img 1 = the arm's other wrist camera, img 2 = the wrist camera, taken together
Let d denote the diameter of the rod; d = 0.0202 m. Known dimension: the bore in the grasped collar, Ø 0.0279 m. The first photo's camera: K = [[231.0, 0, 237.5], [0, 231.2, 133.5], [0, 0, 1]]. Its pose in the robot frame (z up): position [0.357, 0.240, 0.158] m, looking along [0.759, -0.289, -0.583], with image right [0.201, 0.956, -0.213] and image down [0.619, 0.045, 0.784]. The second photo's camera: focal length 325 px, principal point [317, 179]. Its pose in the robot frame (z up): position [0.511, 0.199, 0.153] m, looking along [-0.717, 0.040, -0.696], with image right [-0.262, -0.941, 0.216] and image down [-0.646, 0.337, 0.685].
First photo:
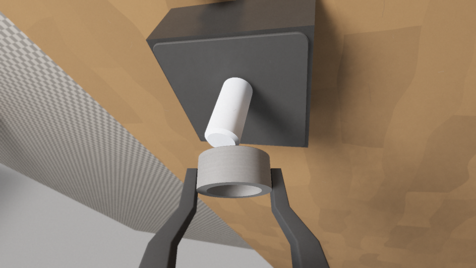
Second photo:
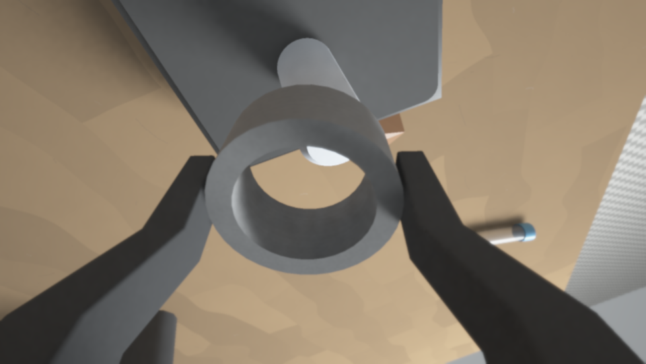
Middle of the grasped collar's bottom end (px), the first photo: [234, 158]
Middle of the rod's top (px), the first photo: [221, 142]
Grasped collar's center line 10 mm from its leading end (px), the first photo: [234, 177]
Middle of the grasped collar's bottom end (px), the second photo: [308, 163]
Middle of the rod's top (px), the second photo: [337, 141]
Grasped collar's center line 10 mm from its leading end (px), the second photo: [306, 188]
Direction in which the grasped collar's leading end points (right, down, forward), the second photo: [0.02, -0.57, 0.82]
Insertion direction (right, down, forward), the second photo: [-0.22, -0.68, 0.70]
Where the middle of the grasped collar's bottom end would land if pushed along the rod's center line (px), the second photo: [301, 142]
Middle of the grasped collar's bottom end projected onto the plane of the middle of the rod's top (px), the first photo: [237, 146]
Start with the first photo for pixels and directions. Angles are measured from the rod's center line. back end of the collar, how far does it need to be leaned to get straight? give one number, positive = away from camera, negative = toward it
-9°
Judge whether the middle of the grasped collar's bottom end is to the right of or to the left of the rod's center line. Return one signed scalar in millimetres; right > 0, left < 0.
9.4
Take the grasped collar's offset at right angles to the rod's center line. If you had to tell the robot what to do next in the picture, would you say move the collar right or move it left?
I'd say move it left.
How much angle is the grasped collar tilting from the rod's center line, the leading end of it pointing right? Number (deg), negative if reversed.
-14
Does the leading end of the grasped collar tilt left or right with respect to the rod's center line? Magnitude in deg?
14 degrees left
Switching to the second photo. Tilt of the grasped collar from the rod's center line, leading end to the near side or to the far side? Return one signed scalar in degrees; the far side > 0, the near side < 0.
14
